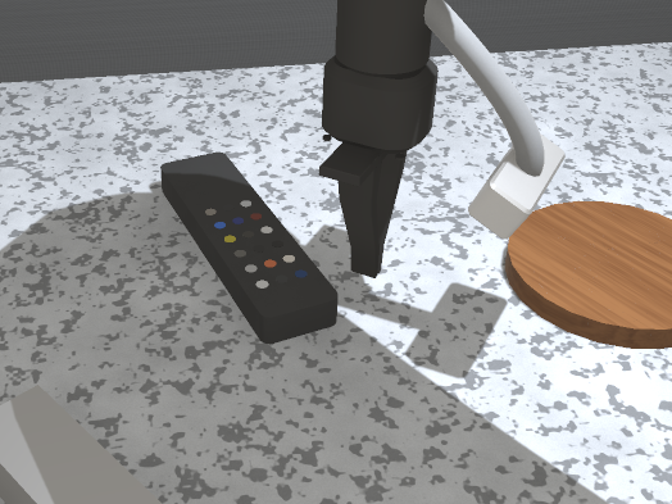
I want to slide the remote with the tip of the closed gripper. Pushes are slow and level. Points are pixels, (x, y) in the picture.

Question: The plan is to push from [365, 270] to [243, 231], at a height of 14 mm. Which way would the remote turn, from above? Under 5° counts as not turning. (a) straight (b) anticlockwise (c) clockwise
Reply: c
